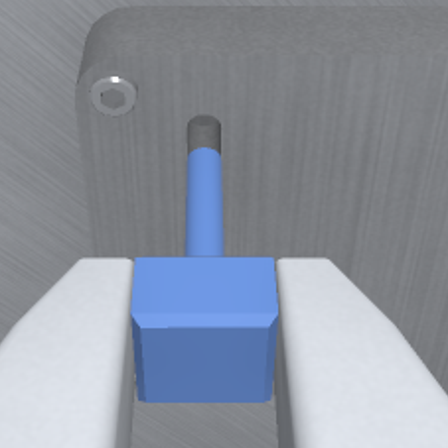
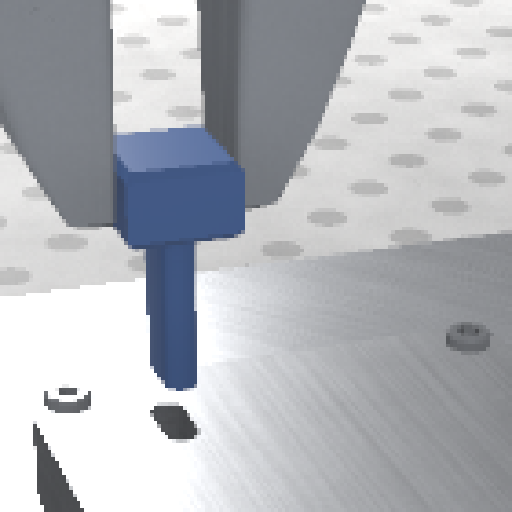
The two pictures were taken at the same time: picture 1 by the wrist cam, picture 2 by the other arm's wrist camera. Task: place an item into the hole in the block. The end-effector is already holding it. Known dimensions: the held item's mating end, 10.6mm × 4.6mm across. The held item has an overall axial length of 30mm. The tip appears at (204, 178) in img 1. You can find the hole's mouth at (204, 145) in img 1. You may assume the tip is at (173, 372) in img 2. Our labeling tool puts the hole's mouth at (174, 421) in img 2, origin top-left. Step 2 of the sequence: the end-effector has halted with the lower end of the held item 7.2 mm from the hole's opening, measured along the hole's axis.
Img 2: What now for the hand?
It's lined up and straight, so slide it straight in.
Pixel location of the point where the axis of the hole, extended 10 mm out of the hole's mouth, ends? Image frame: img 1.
(204, 193)
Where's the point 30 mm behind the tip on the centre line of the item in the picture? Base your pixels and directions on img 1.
(204, 365)
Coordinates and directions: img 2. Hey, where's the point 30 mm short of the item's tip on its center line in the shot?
(167, 149)
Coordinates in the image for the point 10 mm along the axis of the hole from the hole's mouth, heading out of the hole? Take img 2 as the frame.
(172, 353)
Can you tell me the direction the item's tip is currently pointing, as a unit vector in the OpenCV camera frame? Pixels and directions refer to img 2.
[-0.03, 0.81, 0.59]
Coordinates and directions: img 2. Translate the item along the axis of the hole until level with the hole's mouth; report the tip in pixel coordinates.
(174, 421)
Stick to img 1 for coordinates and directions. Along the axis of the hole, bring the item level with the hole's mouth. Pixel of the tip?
(204, 144)
